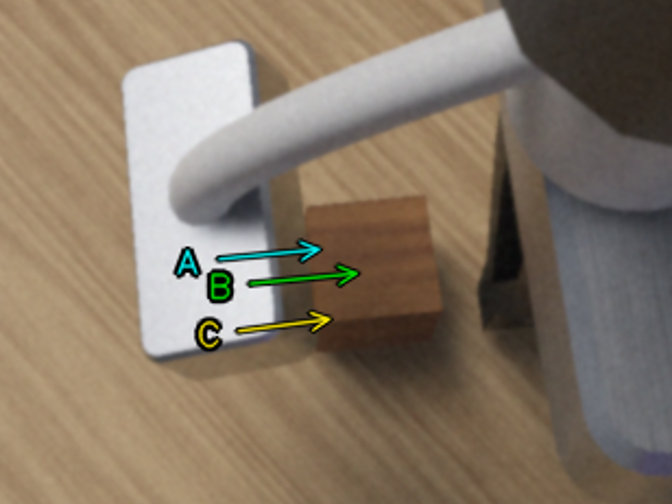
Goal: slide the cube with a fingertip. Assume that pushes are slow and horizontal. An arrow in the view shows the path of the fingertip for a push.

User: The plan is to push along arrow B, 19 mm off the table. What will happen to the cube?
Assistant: It slides along with almost no turn.
